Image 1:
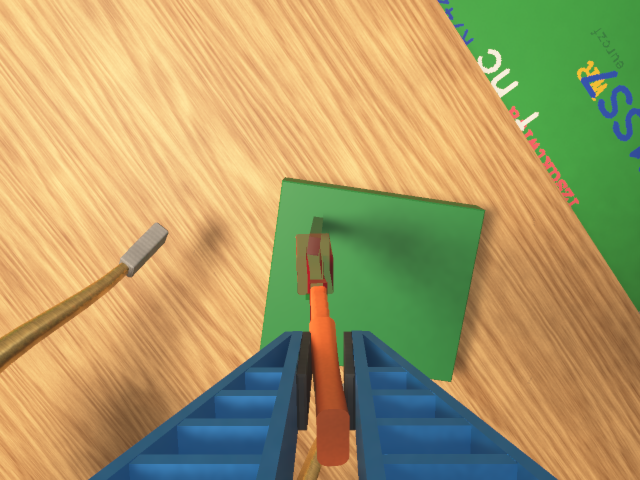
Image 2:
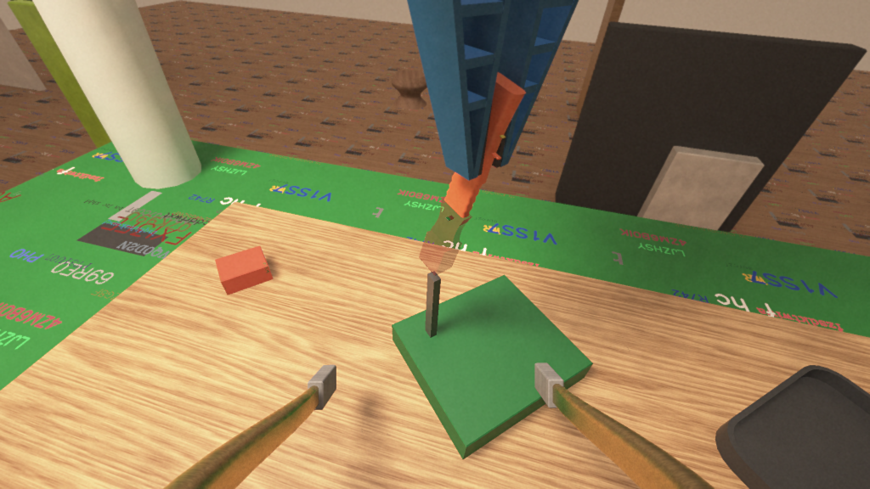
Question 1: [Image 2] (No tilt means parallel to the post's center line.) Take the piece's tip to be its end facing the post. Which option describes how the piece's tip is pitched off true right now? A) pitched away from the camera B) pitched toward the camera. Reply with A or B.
A

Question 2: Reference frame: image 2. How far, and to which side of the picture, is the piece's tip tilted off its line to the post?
11.6° to the left

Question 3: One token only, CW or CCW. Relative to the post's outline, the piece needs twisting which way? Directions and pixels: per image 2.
CW
